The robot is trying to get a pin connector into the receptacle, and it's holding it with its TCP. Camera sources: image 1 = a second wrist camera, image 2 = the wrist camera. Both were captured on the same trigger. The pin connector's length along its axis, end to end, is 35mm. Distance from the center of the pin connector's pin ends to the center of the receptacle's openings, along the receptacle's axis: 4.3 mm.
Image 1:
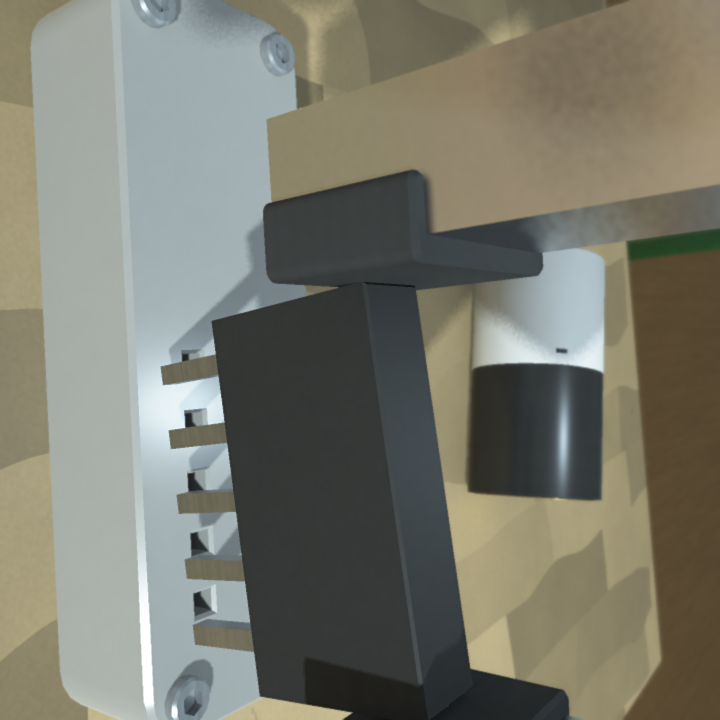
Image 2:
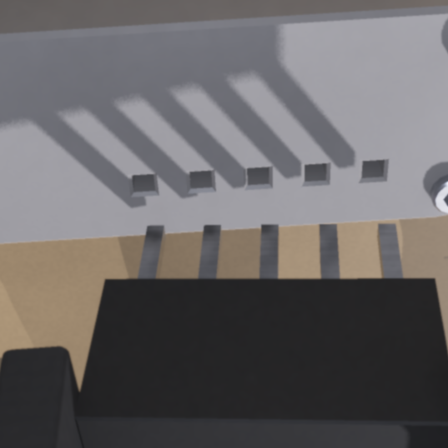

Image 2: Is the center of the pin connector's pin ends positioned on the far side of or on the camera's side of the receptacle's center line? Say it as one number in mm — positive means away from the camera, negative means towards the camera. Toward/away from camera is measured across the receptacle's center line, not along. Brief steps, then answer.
Image 2: leading end at (270, 230), receptacle at (258, 178)
Image 1: leading end at (185, 502), receptacle at (199, 483)
Let g be the gap along the axis, d the offset away from image 2's camera, and s the offset to the right in image 2
s ≈ 0.7 mm
In image 2 it looks 7.5 mm out along the axis: 0.62 g + 0.78 d = 7.5
In image 1 it looks -1.5 mm out along the axis: 0.66 g - 0.72 d + 0.21 s = -1.5
Solving: g = 4.3 mm, d = 6.2 mm
Final answer: 6.2
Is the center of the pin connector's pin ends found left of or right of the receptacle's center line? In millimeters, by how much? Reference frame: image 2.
Right, 0.7 mm
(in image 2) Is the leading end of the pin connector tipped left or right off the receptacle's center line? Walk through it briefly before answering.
Leading end at (270, 230)
30 mm back along its center line: (265, 406)
If it were straight, that would be at (291, 405)
The difference has a component of 26.0 px left
At about 8.8 px/mm, that's 26.0 / 8.8 = 3.0 mm
Its rear end leans asin(3.0 / 30) = 6° that way, so its leading end points right
Final answer: Right
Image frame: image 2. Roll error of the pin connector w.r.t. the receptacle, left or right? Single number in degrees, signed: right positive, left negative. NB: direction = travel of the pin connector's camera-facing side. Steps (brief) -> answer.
Across its leading end, its midline runs from (148, 231) to (395, 230)
Matched to the receptacle, that would run from (148, 230) to (395, 231)
So it's rolled about 1° left
Final answer: -1
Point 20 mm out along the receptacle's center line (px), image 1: (311, 492)
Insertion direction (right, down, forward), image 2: [-0.03, -0.63, 0.77]
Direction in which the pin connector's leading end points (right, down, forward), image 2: [0.07, -0.64, 0.77]
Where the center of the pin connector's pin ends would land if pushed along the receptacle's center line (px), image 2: (267, 211)
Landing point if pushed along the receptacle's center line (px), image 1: (163, 500)
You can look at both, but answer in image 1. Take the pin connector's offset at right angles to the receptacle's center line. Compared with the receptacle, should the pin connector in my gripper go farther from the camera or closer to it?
It should go farther from the camera.
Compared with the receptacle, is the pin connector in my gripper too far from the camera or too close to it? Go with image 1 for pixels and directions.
It's too close to the camera.
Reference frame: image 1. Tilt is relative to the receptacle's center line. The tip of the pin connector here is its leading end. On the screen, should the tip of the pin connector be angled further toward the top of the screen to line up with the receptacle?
Yes
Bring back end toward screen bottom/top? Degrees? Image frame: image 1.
Toward screen bottom, 5°
